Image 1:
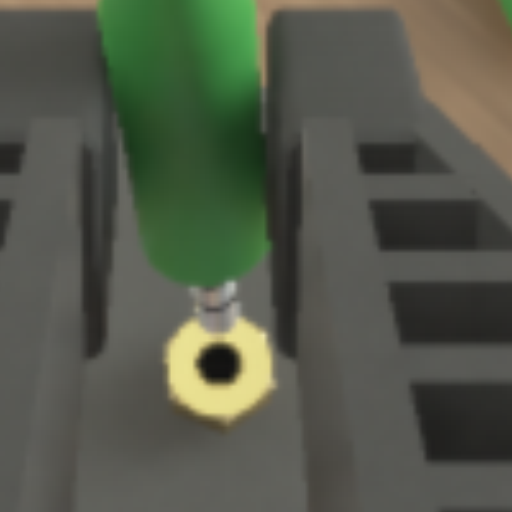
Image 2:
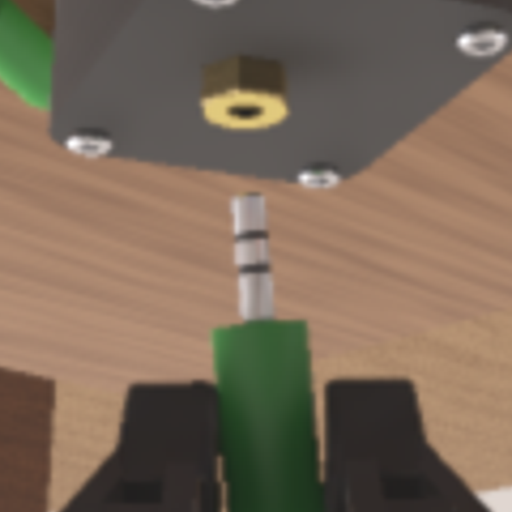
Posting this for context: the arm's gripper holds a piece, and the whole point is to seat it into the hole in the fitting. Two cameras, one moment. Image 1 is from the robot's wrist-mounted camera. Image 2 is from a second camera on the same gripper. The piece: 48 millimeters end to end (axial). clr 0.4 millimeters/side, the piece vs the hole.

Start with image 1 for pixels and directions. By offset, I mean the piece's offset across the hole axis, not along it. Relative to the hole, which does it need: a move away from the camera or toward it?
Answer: toward
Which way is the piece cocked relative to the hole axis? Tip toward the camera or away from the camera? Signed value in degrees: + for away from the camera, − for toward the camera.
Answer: -13
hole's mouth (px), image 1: [219, 364]
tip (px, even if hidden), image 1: [217, 320]
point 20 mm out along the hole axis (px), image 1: [223, 294]
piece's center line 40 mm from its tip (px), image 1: [177, 16]
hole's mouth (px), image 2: [245, 111]
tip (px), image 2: [248, 194]
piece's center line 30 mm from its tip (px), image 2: [273, 482]
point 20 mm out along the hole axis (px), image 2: [245, 285]
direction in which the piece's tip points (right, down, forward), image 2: [-0.10, -0.95, 0.28]
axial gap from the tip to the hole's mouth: 9 mm
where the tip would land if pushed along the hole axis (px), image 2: [247, 115]
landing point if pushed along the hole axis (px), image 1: [216, 351]
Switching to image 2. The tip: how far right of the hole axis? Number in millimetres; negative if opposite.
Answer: 0
